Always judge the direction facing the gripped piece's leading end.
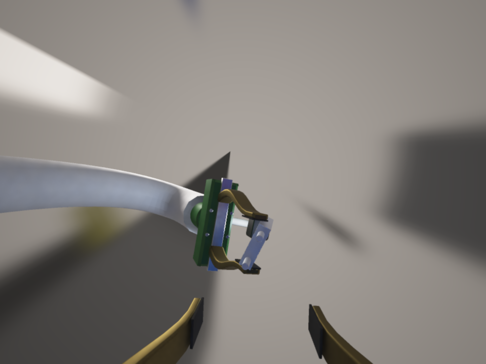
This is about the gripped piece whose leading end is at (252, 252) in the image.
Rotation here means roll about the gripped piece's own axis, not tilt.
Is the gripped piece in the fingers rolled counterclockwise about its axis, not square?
no

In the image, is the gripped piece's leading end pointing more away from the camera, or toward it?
toward

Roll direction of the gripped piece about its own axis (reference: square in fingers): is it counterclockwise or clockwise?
clockwise
